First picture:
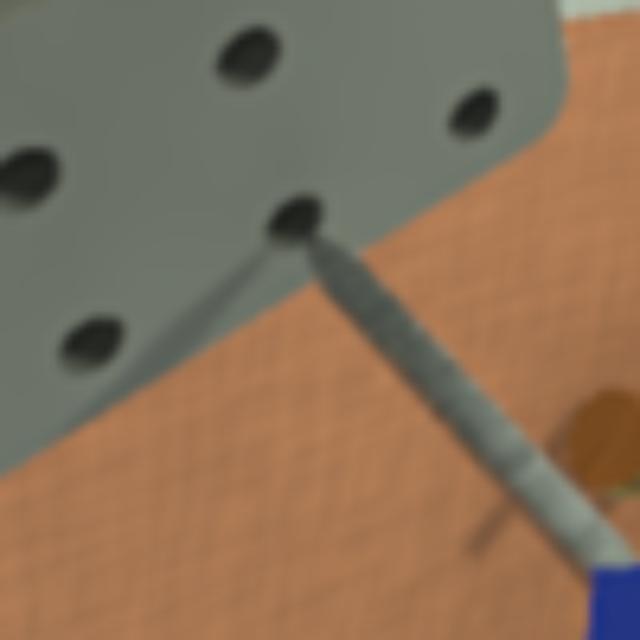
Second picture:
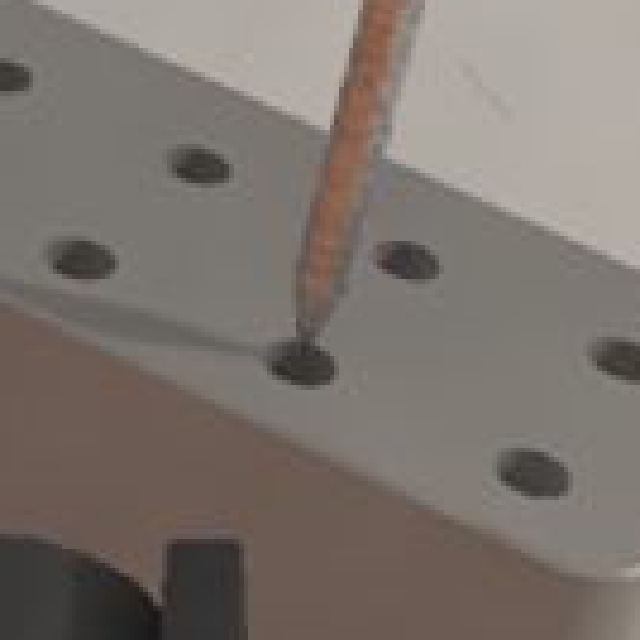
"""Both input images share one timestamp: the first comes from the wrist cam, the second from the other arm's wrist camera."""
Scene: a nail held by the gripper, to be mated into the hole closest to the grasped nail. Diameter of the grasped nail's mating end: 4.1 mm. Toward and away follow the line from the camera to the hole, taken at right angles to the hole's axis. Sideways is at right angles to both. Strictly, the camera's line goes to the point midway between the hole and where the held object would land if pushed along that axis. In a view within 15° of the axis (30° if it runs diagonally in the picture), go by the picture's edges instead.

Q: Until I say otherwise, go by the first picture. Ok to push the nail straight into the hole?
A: Yes. It's lined up and straight, so push it straight in.
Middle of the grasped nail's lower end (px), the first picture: [300, 229]
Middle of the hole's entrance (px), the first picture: [294, 223]
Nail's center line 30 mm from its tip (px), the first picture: [509, 460]
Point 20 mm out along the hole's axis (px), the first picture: [425, 367]
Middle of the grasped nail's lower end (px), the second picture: [302, 352]
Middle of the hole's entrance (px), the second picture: [299, 363]
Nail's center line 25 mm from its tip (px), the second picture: [382, 47]
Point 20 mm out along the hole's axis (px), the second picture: [361, 125]
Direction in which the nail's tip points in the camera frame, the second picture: [-0.20, 0.80, 0.57]
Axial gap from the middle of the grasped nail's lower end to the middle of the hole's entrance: 1.0 mm
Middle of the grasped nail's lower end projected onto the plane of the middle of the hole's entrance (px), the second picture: [299, 363]
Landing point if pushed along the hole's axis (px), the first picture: [294, 223]
